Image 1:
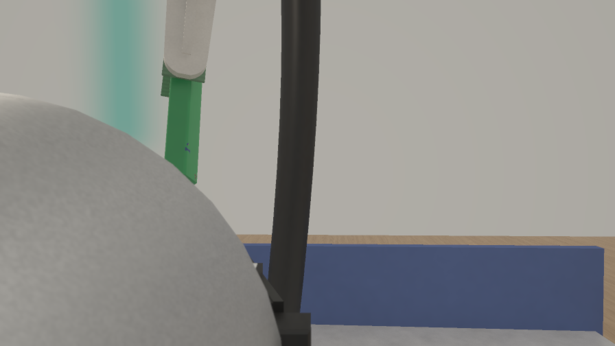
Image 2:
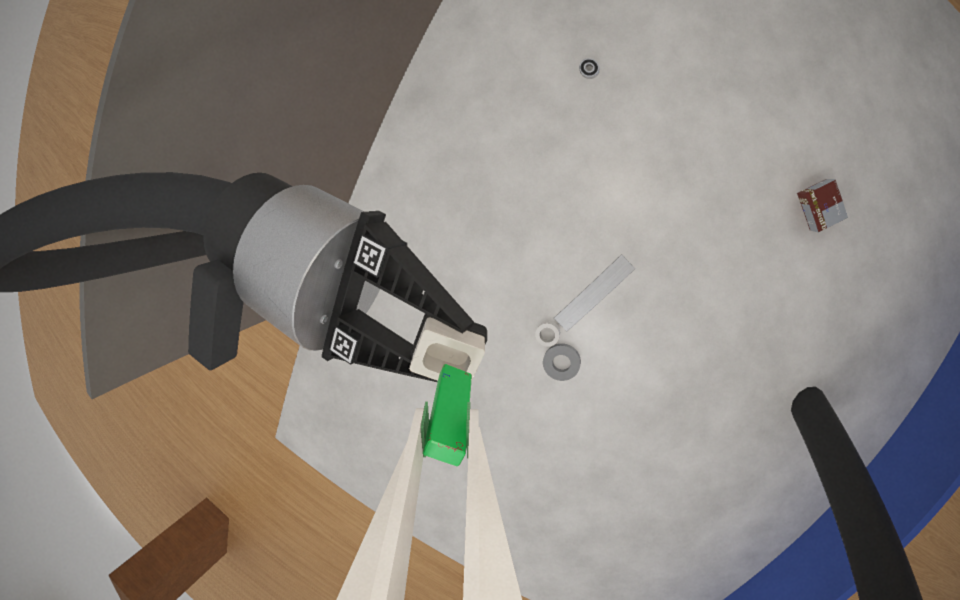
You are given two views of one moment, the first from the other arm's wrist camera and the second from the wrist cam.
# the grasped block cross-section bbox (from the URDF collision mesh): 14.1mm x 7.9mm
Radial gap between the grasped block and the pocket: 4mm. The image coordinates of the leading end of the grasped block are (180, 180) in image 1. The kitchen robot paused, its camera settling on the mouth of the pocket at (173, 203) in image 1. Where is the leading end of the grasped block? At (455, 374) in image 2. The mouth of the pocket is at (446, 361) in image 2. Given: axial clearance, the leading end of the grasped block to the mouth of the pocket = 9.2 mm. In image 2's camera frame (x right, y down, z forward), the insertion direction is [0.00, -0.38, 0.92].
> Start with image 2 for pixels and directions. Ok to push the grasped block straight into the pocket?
Not yet. Shift the grasped block 5 mm left. Then push it straight in.
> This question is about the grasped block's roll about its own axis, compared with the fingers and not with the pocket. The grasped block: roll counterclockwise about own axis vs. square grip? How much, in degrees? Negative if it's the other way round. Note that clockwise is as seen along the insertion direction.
-22.8
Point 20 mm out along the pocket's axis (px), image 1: (178, 147)
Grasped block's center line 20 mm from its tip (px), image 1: (184, 127)
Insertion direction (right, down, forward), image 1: [0.00, 0.96, -0.28]
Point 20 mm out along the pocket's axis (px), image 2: (443, 384)
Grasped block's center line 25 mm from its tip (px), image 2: (451, 405)
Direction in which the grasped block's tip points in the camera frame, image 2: [0.02, -0.35, 0.94]
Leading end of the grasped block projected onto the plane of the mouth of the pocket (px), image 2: (456, 364)
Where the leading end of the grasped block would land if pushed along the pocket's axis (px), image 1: (178, 206)
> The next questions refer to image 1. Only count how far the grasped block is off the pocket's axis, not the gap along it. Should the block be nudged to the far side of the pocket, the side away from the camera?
No
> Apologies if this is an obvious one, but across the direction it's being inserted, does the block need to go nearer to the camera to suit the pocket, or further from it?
nearer
